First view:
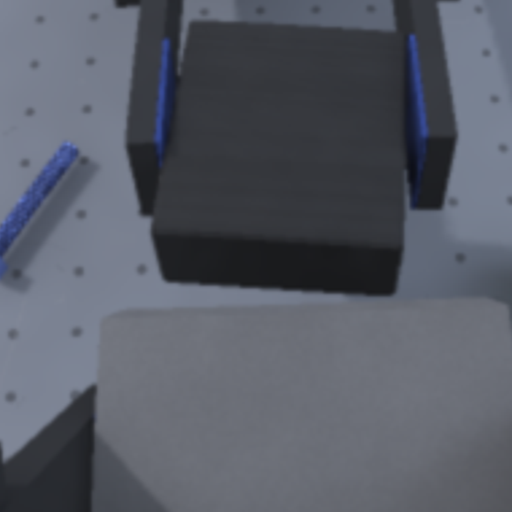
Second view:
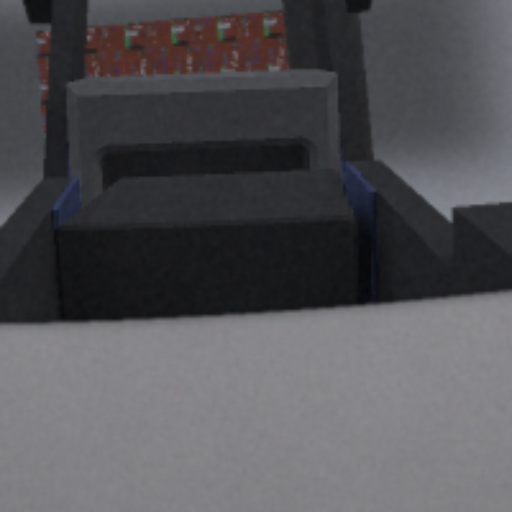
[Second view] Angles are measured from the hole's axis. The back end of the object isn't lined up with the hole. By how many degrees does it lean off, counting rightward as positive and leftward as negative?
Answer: -5.8°

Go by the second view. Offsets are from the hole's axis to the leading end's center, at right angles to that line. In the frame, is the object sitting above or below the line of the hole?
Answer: Below

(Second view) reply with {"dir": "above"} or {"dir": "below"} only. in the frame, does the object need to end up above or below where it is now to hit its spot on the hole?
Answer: {"dir": "above"}

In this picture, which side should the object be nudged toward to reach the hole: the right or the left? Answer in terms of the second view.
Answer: It should be nudged toward the left.

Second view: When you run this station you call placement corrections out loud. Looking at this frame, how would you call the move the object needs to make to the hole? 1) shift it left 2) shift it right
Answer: 1
